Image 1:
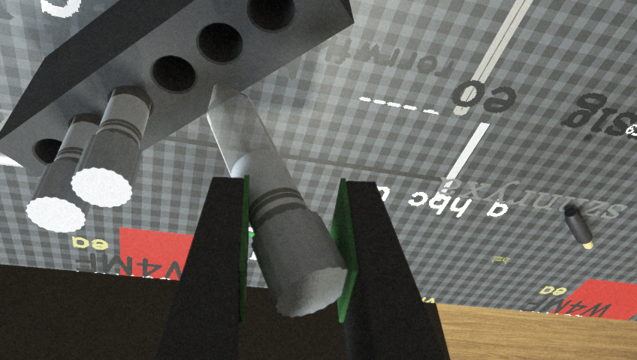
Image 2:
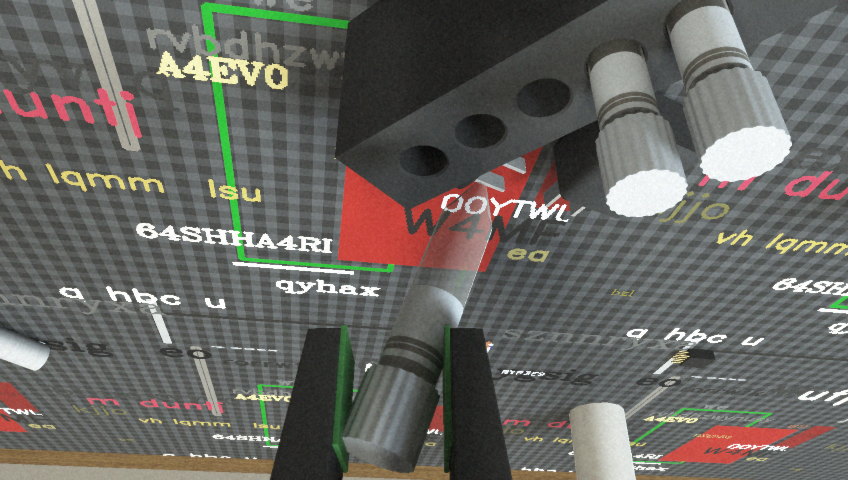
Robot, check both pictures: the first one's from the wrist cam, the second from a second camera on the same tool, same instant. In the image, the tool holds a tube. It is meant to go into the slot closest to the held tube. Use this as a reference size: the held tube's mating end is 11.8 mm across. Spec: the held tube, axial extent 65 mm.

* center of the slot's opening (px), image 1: x=220, y=44
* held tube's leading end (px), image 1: x=219, y=87
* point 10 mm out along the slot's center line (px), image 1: x=217, y=63
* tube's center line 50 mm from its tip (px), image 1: x=286, y=231
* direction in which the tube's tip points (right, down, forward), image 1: [-0.39, -0.69, 0.61]
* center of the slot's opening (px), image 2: x=479, y=133
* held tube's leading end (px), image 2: x=480, y=186
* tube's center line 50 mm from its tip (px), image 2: x=404, y=381
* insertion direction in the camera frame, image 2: [0.00, -0.84, 0.55]
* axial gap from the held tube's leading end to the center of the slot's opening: 18.1 mm
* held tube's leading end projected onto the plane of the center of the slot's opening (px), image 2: x=476, y=127
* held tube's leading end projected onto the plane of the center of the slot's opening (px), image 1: x=224, y=50

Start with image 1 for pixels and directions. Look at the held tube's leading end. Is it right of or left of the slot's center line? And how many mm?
right, 1.2 mm

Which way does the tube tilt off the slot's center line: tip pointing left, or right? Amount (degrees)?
left, 19 degrees

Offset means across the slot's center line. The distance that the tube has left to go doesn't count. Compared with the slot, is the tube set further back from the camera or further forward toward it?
Further back

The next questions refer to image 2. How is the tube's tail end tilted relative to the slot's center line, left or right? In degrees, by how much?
left, 19 degrees

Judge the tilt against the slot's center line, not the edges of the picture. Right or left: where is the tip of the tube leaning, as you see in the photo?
right
